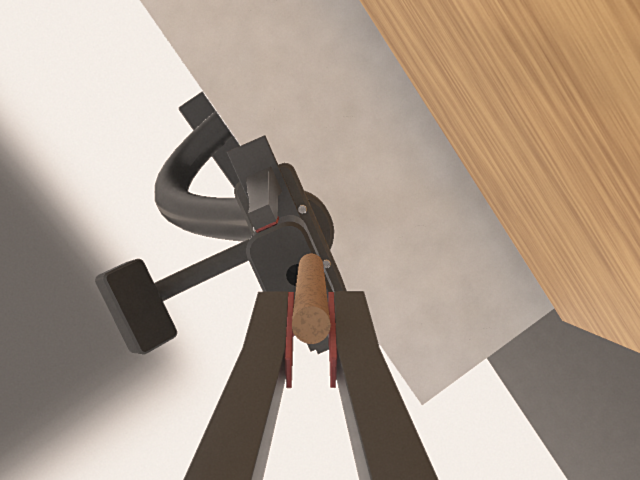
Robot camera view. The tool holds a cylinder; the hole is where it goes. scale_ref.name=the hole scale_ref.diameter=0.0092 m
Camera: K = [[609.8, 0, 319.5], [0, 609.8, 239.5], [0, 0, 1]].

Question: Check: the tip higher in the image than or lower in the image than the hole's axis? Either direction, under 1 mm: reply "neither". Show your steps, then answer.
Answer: Tip at [311, 265], hole at [297, 275]
Gap along the axis ≈ 33.0 mm
Pushed straight in, it lands at [309, 251]
Its miss has a component of 23.8 px toward the top of the picture
Scale that way ≈ 2.44 px/mm
Offset = 23.8 / 2.44 = 9.8 mm
Answer: Higher
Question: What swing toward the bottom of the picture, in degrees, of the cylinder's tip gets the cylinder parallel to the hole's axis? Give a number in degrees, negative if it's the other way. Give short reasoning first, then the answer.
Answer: Tip at [311, 265]
50 mm back along its center line: [311, 296]
If it were straight, that would be at [315, 297]
The difference has a component of 1.5 px toward the top of the picture
At about 3.64 px/mm, that's 1.5 / 3.64 = 0.4 mm
Its tail end leans asin(0.4 / 50) = 0° that way
Answer: 0
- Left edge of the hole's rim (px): [286, 275]
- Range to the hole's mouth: 24.8 cm
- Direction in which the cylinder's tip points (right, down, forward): [-0.01, -0.12, 0.99]
